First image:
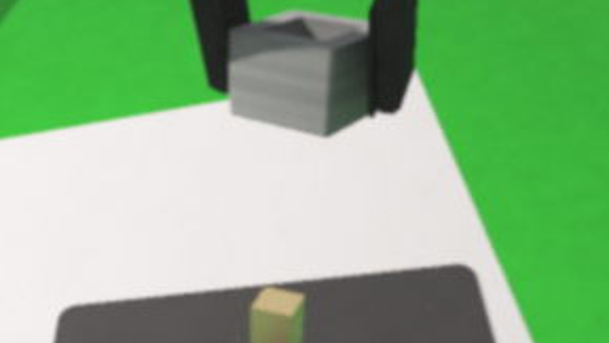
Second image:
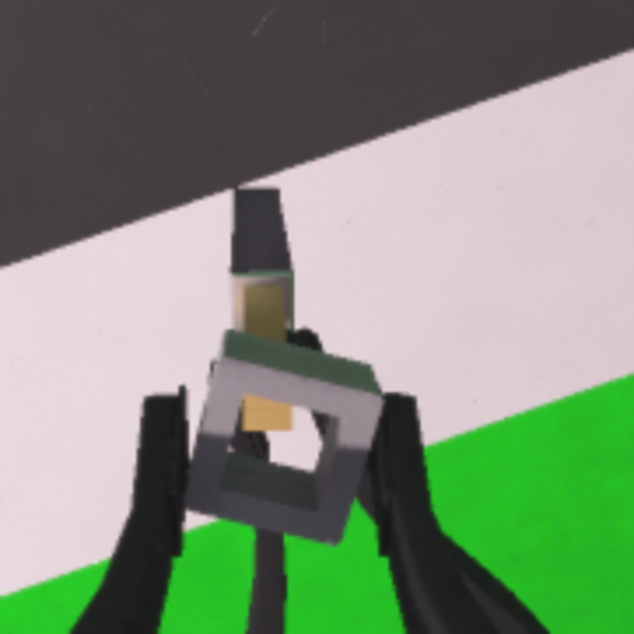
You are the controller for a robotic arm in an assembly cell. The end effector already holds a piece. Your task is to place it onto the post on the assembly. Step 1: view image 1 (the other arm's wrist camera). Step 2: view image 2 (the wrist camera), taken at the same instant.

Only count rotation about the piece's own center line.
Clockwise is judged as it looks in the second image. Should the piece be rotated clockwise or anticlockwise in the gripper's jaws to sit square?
anticlockwise

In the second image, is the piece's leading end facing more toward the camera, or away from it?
away
